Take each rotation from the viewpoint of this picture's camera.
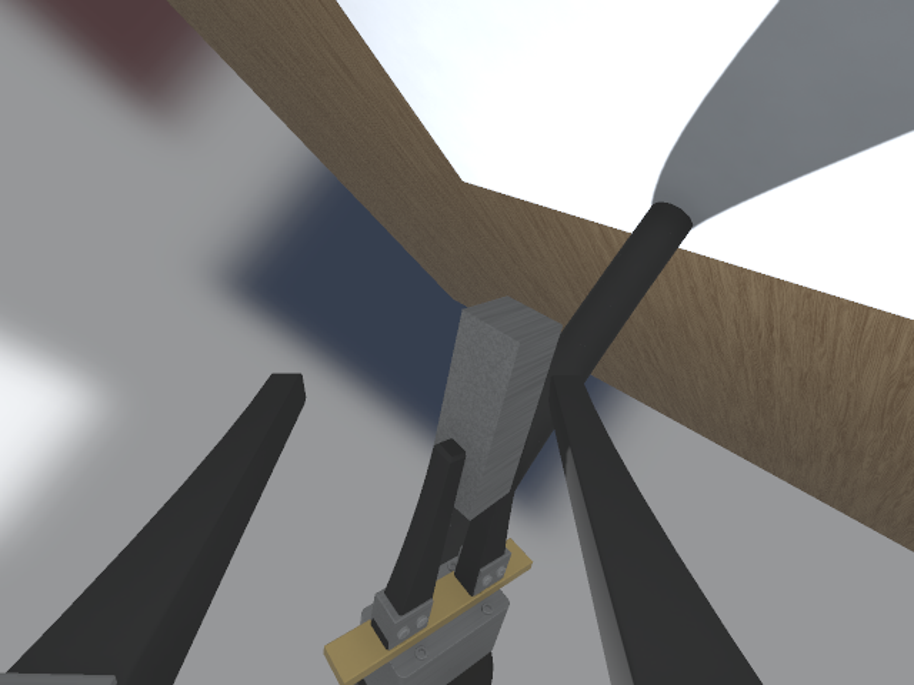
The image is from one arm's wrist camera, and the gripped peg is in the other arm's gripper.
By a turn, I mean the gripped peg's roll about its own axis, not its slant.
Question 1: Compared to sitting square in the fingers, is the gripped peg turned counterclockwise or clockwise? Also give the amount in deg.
Counterclockwise, 8°
